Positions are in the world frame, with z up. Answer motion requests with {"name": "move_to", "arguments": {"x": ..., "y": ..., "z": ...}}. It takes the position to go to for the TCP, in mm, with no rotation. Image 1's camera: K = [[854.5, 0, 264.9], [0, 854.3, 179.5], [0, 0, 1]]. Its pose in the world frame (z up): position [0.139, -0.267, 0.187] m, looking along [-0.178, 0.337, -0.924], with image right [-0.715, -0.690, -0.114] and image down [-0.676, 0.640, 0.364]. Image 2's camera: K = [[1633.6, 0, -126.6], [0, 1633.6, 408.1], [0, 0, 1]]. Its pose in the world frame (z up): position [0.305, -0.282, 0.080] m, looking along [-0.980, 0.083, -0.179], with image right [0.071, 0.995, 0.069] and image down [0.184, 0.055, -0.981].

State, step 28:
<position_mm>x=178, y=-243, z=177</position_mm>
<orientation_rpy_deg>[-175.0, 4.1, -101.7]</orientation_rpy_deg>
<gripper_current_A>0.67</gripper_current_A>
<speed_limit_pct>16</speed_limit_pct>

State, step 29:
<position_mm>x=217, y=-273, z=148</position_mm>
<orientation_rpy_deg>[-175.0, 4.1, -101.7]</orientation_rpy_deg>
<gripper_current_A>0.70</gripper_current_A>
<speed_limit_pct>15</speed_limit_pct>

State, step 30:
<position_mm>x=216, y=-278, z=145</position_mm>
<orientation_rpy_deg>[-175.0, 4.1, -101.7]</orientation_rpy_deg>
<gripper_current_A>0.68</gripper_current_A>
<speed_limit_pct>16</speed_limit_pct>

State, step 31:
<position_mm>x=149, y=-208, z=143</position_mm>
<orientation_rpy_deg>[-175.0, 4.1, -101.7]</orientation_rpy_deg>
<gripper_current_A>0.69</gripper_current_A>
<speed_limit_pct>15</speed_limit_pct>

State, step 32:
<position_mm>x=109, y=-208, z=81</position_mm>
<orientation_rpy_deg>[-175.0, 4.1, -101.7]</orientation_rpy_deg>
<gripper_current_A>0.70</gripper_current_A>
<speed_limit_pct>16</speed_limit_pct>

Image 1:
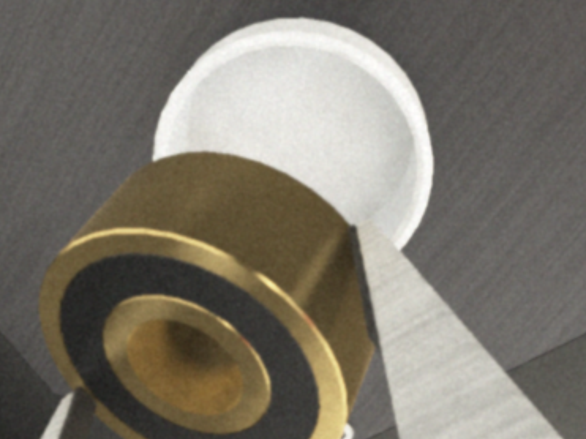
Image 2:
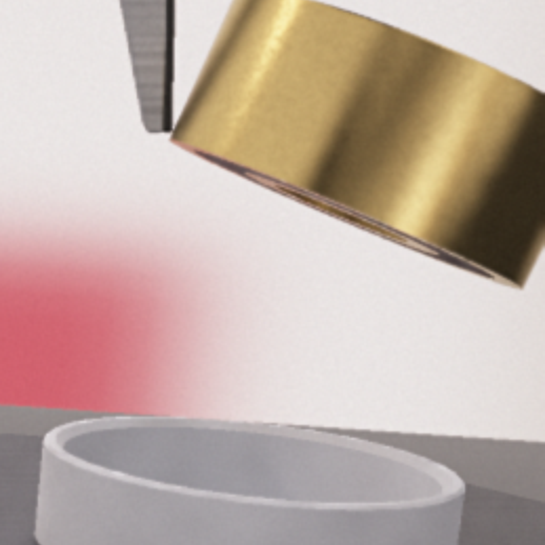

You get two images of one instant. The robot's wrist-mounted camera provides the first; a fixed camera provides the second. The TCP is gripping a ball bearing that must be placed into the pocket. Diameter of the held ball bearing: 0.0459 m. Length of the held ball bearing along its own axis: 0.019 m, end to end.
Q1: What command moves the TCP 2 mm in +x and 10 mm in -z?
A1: {"name": "move_to", "arguments": {"x": 111, "y": -208, "z": 71}}
